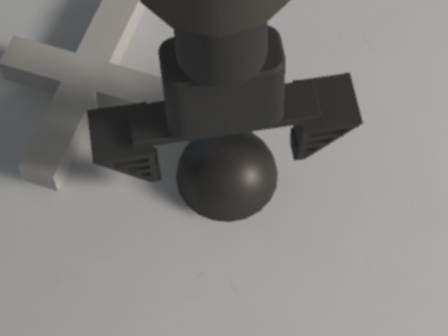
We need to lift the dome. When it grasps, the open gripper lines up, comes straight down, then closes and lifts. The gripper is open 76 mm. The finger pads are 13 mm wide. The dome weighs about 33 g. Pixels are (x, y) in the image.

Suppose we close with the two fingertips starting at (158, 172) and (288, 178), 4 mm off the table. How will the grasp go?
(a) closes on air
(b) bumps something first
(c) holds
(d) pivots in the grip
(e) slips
c
